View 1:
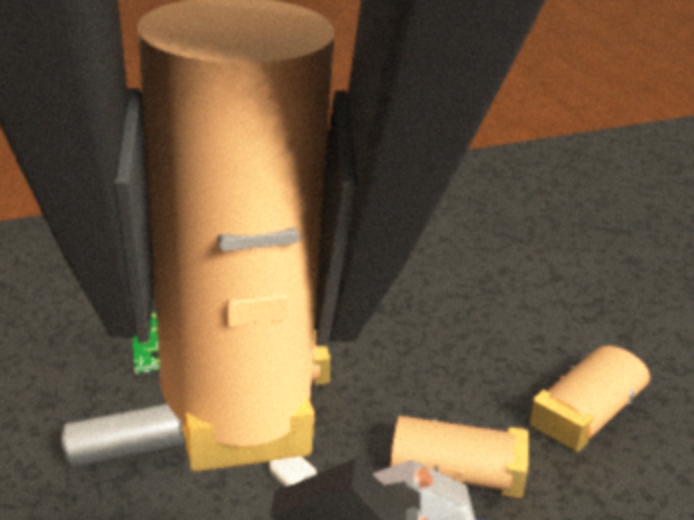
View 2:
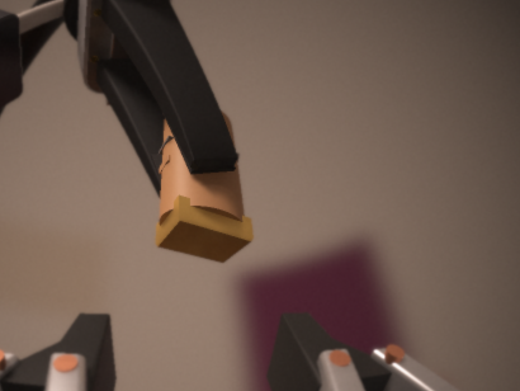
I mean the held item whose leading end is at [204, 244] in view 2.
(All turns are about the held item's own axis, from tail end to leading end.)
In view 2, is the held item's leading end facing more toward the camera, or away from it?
Toward

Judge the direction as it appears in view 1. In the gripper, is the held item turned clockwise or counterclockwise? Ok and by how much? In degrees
Counterclockwise, 12°

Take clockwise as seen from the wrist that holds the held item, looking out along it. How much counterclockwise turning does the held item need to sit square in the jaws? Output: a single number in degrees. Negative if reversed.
-12

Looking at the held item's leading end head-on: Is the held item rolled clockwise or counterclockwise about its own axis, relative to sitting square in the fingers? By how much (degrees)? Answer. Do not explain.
Clockwise, 12°

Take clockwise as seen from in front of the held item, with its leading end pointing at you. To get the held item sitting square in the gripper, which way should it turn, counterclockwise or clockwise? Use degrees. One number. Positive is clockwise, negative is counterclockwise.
-12
